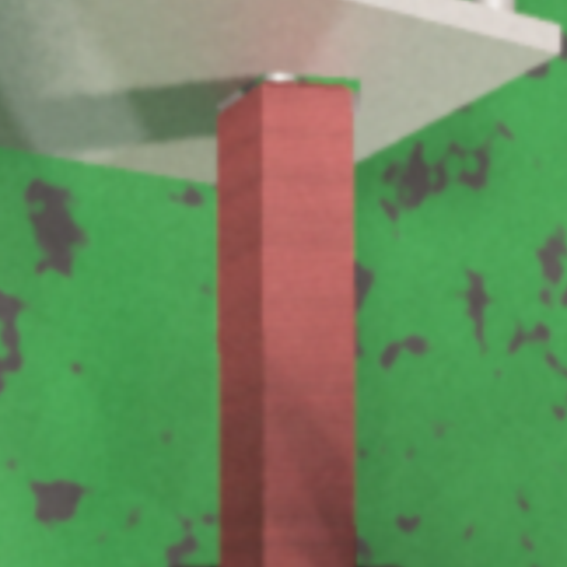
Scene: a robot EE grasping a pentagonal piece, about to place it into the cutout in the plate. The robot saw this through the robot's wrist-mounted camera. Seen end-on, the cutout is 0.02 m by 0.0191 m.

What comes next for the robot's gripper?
It's lined up and straight, so guide it straight in.
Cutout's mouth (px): (294, 102)
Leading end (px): (291, 103)
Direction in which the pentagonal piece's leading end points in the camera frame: [0.00, -1.00, 0.02]
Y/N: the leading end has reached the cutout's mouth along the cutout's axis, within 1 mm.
Yes
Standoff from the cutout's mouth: 0 mm
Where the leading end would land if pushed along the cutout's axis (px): (291, 101)
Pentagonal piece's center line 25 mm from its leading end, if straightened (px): (291, 292)
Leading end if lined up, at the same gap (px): (294, 103)
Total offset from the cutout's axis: 1 mm
